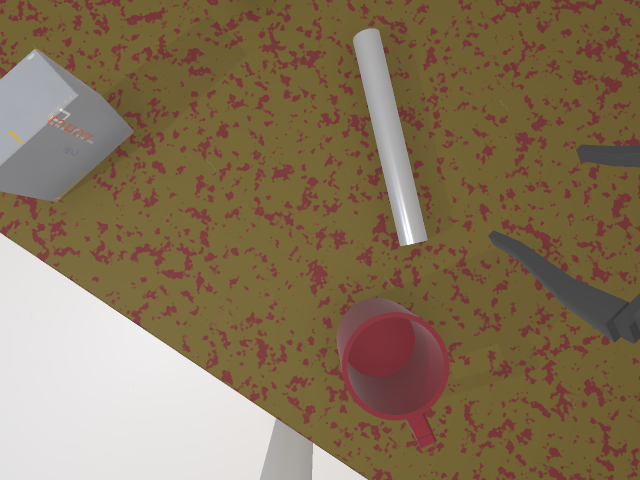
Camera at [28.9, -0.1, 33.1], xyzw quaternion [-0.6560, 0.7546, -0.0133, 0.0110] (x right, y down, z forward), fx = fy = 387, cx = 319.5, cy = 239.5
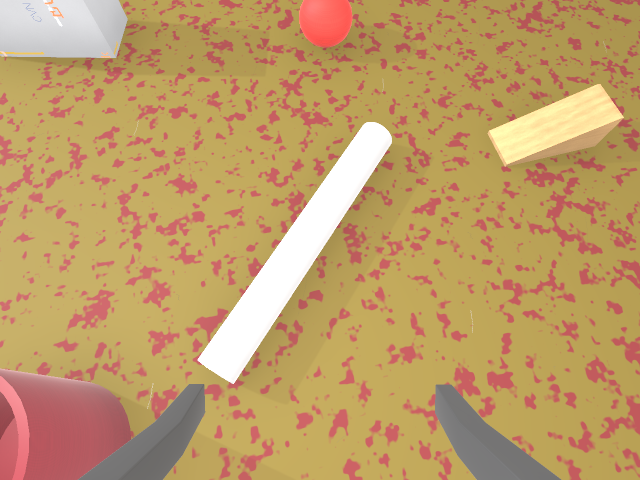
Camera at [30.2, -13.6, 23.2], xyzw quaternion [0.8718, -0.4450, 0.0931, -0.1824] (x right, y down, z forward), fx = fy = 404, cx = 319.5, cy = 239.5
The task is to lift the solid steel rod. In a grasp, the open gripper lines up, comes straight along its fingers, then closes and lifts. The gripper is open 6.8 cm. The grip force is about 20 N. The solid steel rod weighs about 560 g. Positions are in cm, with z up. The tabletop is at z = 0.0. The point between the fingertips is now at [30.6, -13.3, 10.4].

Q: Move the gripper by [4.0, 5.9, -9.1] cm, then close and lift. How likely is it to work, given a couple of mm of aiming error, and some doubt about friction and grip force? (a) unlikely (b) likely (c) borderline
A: a
